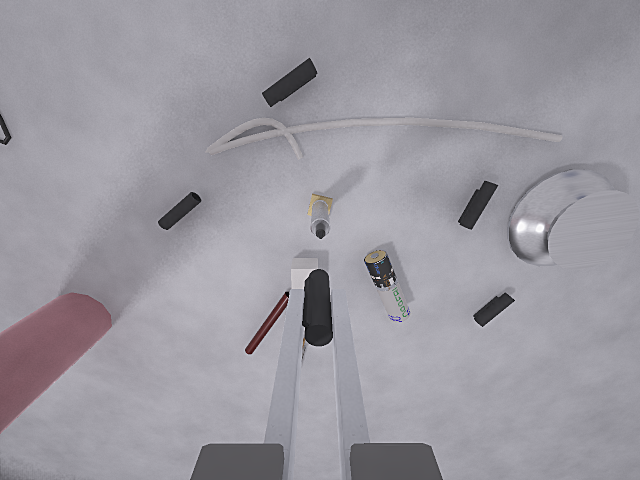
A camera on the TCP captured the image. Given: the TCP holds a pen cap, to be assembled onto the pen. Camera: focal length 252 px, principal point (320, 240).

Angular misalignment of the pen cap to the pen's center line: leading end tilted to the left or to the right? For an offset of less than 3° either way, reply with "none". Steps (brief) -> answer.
Leading end at (318, 277)
30 mm back along its center line: (318, 318)
If it were straight, that would be at (318, 316)
The difference has a component of 0.2 px to the left
At about 2.5 px/mm, that's 0.2 / 2.5 = 0.1 mm
Its tail end leans asin(0.1 / 30) = 0° that way
Final answer: none
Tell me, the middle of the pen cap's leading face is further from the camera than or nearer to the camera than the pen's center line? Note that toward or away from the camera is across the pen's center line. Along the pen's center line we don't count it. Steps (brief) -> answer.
Leading end at (318, 277), pen at (320, 237)
Gap along the axis ≈ 26.3 mm
Pushed straight on, it lands at (318, 255)
Its miss has a component of 17.5 px further from the camera
Scale that way ≈ 1.53 px/mm
Offset = 17.5 / 1.53 = 11.4 mm
Final answer: Further
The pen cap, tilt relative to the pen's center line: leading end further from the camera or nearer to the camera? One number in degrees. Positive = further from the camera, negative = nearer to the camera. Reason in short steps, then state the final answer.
If it were straight, the pen cap would be seen about 31° from end-on
It's seen about 32° from end-on
Its tail end leans 32 - 31 = 1° further from the camera, so its leading end points nearer to the camera
Final answer: -1
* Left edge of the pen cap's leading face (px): (308, 277)
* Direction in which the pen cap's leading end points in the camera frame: [0.00, -0.40, 0.92]
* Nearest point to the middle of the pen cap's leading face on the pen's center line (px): (321, 257)
